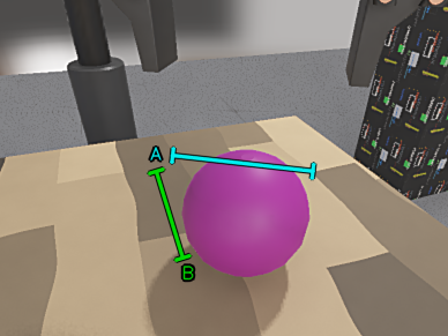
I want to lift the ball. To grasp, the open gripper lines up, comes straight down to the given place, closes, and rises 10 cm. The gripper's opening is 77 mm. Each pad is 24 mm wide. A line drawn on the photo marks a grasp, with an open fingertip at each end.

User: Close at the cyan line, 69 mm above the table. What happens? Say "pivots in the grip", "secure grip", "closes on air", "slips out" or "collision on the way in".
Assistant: slips out
